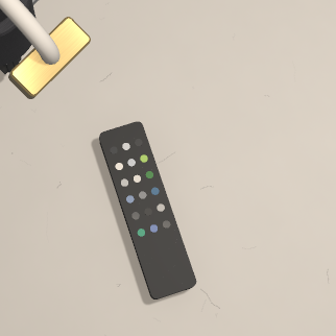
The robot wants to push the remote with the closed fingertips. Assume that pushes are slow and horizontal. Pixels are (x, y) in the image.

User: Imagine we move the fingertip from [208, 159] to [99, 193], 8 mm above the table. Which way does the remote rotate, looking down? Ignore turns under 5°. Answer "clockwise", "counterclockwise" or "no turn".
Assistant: counterclockwise
